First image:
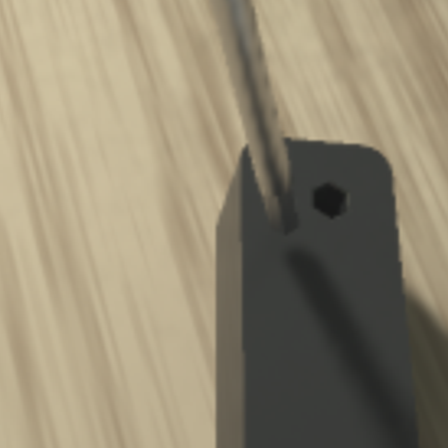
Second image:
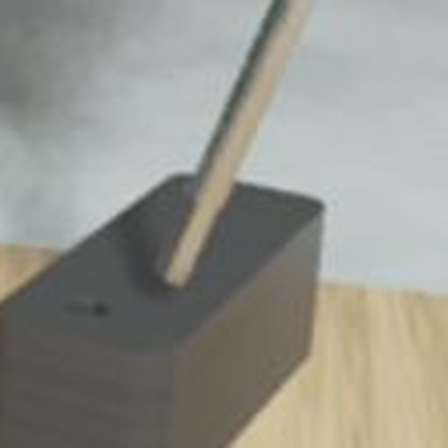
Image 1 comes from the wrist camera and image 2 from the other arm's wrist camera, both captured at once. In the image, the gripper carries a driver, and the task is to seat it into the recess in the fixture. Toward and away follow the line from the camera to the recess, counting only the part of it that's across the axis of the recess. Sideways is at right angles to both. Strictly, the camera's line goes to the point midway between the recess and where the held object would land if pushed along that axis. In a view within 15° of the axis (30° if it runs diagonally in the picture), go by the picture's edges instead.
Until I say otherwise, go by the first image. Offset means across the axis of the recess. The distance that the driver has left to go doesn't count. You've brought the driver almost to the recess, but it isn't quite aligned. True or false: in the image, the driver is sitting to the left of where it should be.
True

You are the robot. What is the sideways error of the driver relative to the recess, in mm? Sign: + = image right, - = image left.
-4.2 mm

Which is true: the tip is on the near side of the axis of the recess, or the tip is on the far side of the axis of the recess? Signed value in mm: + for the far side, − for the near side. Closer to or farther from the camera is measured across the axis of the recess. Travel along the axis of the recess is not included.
-7.9

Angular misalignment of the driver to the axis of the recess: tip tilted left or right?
right

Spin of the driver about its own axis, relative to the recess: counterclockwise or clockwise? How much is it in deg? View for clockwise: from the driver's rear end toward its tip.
Unclear from this view: probably between 7 degrees clockwise and 22 degrees counterclockwise. I'd look again from closer, or from another side.
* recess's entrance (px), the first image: [331, 200]
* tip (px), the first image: [285, 221]
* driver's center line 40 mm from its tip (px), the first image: [239, 35]
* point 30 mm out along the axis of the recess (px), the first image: [392, 71]
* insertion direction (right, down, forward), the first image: [-0.13, 0.62, 0.78]
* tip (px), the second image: [169, 276]
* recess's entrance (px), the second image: [87, 307]
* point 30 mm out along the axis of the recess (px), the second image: [109, 37]
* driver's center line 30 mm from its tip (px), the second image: [277, 36]
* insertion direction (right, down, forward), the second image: [-0.07, 0.99, 0.14]
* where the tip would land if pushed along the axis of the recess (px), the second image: [166, 306]
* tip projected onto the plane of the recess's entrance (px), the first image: [279, 234]

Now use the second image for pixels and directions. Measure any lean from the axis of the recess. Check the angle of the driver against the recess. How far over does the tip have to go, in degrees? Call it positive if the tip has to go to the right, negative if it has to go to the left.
+17°

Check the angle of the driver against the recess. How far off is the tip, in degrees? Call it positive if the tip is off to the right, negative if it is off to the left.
-17°
